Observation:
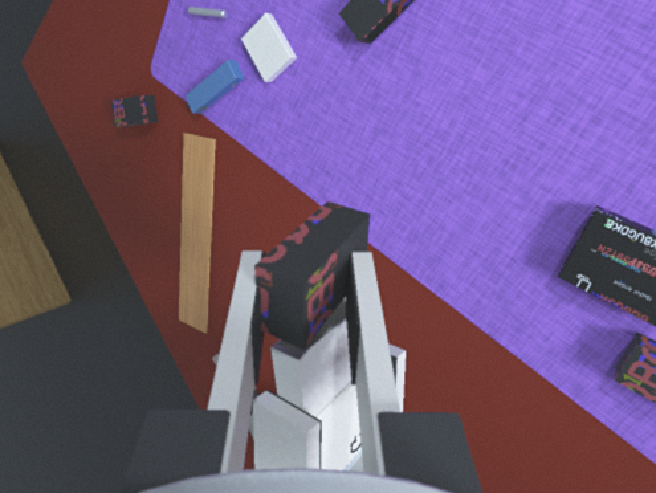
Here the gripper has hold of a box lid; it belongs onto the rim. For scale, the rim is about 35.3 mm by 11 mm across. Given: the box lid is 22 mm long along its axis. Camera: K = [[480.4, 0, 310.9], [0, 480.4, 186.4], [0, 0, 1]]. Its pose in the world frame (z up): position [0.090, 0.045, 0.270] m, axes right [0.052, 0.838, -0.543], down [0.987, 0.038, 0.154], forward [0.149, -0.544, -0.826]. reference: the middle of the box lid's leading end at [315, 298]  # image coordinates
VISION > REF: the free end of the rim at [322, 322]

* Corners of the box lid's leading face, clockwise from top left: [325, 257], [365, 271], [303, 351], [257, 329]
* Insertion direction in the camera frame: [0.09, 0.94, 0.33]
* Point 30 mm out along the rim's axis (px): [313, 237]
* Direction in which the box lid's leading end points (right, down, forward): [-0.01, 0.88, 0.47]
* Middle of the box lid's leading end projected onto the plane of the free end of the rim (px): [319, 329]
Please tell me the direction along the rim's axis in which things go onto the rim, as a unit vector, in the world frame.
[0.98, -0.07, -0.17]
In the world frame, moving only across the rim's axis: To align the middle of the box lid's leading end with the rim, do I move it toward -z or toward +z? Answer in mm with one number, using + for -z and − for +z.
3
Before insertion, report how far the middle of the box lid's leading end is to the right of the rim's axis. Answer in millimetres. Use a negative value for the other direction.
-1
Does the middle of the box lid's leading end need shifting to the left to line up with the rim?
No
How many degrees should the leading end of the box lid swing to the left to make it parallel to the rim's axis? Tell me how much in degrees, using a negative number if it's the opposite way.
-6
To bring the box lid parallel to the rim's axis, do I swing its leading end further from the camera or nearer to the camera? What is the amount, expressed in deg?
9° nearer
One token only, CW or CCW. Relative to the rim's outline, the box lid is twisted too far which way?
CCW
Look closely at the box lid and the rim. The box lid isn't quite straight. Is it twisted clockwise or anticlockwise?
anticlockwise
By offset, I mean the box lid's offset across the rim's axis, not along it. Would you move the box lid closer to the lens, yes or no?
No
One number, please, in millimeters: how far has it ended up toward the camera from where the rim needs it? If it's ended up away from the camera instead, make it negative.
+3 mm
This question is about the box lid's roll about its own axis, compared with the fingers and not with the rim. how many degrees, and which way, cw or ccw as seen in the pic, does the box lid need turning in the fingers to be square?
30° ccw
